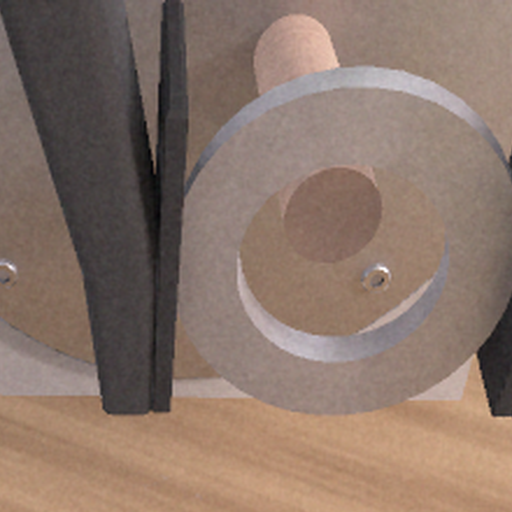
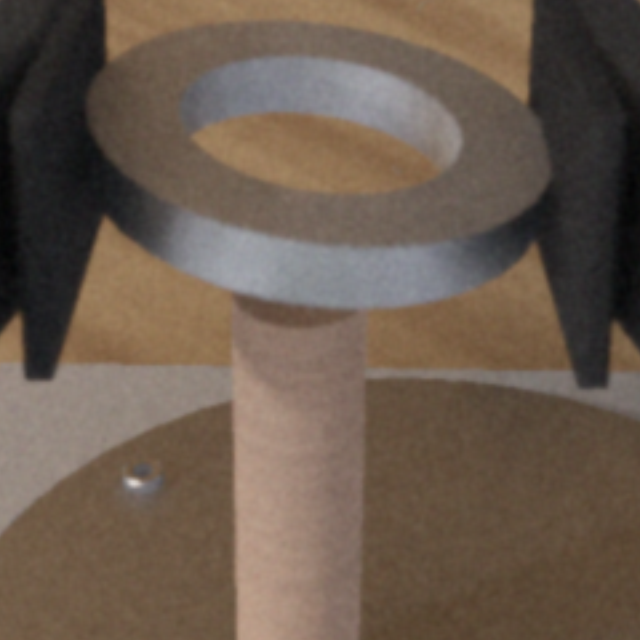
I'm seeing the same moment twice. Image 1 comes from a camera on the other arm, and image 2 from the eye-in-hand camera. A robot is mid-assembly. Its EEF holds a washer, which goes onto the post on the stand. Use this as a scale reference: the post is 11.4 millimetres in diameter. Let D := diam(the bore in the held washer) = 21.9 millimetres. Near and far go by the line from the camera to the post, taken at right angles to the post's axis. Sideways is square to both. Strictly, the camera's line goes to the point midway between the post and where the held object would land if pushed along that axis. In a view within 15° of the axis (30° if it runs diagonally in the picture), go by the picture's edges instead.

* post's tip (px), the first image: [332, 216]
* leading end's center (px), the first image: [340, 245]
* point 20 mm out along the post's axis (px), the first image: [355, 306]
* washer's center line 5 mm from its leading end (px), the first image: [341, 269]
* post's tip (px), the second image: [299, 288]
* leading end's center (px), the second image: [312, 178]
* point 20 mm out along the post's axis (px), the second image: [300, 74]
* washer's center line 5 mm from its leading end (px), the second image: [320, 122]
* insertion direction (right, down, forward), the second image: [0.00, 0.89, 0.45]
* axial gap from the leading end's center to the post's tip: 12.2 mm
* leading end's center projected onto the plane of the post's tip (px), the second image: [311, 307]
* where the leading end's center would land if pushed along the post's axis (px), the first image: [327, 194]
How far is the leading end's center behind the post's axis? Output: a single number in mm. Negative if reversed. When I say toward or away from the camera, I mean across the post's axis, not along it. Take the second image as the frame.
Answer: -2.6
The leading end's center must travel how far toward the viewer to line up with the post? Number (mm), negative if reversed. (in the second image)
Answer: -2.6
